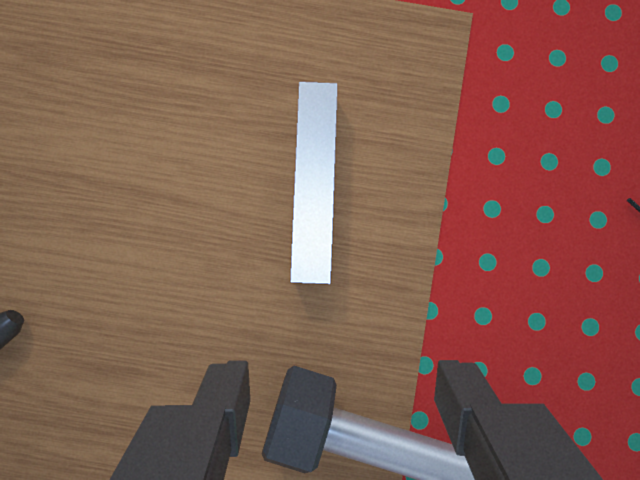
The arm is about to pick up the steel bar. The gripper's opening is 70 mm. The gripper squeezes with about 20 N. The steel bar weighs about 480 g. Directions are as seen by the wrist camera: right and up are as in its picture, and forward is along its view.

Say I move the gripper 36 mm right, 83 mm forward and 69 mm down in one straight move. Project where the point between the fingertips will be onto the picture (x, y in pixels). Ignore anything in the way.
(395, 449)

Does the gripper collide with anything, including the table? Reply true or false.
true
